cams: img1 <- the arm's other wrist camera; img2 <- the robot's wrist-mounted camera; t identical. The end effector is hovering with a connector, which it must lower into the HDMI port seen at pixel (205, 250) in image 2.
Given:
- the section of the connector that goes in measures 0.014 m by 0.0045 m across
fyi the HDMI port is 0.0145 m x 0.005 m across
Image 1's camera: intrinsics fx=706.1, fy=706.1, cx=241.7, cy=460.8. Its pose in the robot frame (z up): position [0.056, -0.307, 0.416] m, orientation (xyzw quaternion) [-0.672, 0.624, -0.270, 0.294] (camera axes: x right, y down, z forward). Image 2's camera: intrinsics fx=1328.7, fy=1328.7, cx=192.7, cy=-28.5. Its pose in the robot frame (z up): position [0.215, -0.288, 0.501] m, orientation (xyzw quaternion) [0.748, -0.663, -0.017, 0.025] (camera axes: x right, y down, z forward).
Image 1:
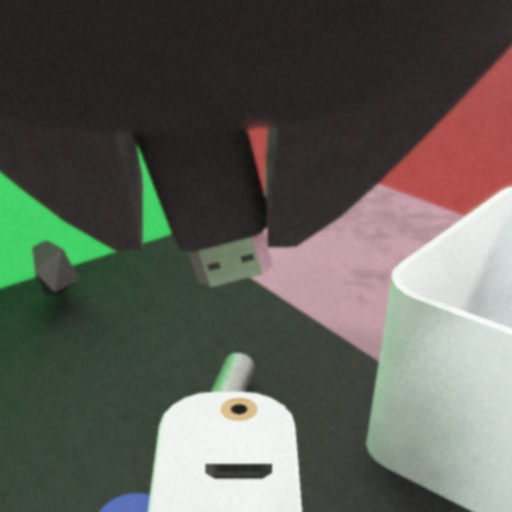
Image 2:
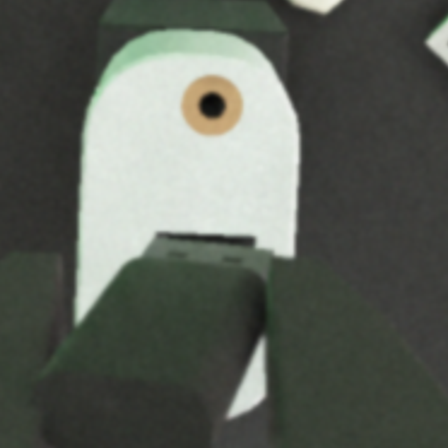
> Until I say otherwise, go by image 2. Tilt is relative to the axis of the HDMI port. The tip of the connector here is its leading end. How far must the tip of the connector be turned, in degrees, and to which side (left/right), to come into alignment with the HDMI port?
14.6 degrees, left
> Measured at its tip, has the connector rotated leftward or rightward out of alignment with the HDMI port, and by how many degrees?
Rightward, 14.6°
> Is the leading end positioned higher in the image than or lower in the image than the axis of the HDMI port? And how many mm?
10 mm higher
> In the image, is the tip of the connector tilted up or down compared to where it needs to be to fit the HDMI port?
up
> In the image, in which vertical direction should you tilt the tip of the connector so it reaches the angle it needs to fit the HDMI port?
Down
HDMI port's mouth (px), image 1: [238, 471]
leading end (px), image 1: [236, 274]
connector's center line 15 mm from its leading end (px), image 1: [213, 201]
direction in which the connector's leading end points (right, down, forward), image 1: [0.25, 0.61, 0.75]
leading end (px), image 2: [213, 261]
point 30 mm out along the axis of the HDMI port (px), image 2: [209, 316]
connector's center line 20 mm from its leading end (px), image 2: [166, 340]
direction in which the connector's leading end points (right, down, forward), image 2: [0.25, -0.18, 0.95]
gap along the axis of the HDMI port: 41 mm
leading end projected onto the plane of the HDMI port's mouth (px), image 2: [207, 182]
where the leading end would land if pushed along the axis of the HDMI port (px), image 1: [237, 440]
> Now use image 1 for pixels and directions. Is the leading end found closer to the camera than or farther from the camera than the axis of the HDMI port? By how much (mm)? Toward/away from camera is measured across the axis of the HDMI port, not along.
10 mm farther
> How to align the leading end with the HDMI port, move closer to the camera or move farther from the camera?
closer
